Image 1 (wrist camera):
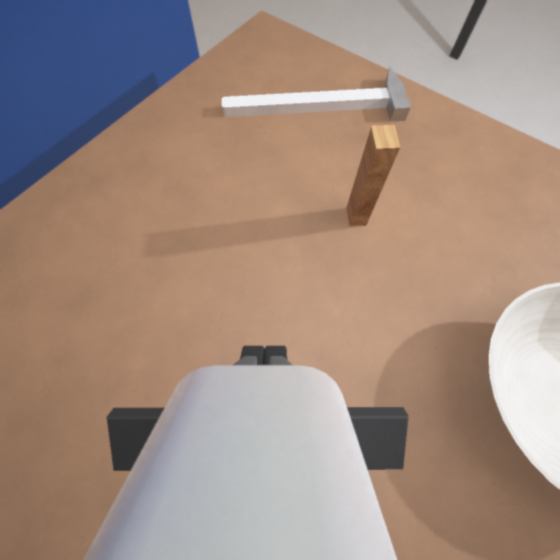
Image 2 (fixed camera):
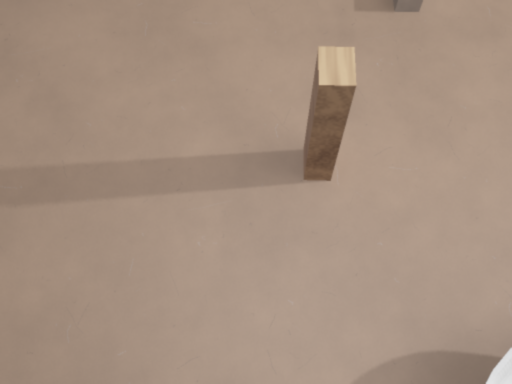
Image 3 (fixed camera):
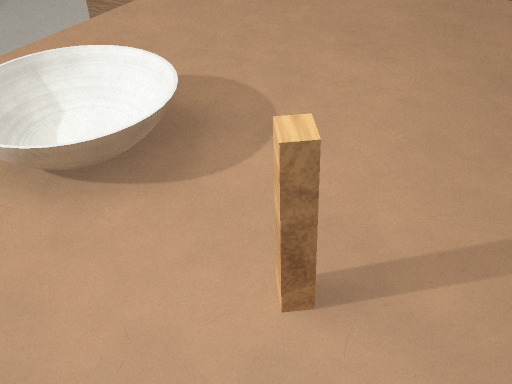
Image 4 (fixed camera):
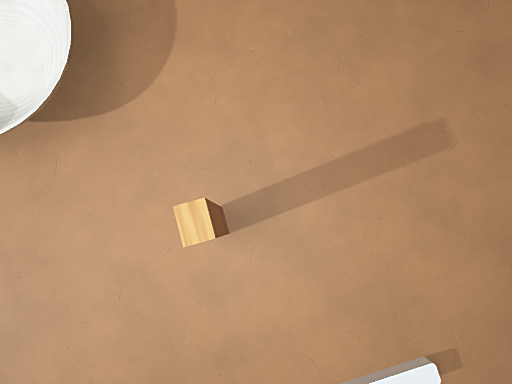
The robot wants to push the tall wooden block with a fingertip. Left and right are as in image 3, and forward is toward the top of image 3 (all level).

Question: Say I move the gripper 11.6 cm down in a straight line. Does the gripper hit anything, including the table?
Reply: No.
